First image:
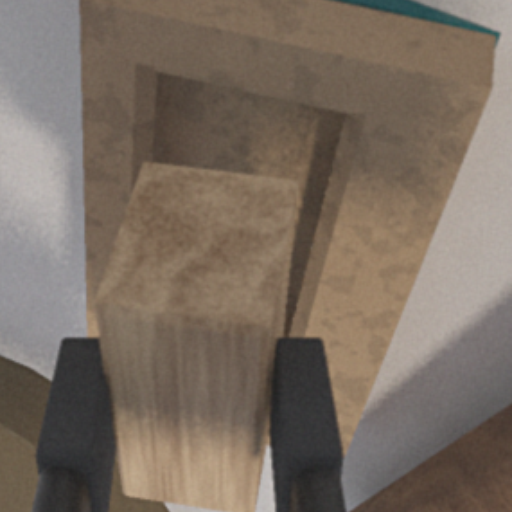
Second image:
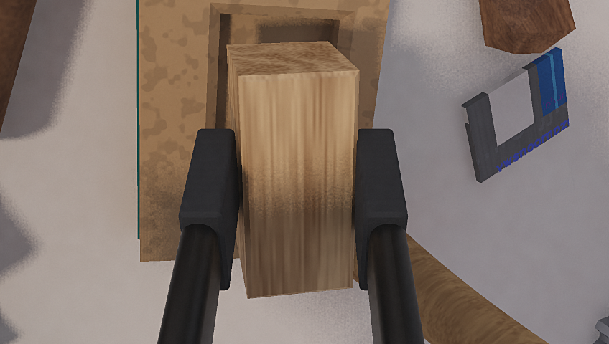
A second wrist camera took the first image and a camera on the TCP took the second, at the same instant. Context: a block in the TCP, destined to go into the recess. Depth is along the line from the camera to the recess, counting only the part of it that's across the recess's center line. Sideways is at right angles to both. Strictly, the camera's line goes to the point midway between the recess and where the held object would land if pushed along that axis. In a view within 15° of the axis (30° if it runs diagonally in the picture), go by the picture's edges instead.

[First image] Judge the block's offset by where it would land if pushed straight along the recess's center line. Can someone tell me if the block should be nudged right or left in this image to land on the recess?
It should be nudged left.
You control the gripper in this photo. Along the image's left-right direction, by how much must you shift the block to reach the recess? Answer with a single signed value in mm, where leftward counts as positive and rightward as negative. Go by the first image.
+1 mm
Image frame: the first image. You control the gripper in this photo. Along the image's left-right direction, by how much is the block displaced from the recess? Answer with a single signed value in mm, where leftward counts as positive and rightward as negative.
-1 mm
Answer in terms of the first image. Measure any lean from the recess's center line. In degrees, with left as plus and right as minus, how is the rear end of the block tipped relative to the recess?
-2°
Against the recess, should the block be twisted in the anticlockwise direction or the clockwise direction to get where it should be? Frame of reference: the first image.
clockwise
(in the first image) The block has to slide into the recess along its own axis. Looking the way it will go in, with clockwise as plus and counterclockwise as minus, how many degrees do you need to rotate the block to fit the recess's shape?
+5°
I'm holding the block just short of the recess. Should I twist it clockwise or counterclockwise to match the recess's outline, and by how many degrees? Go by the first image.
Clockwise, 5 degrees.
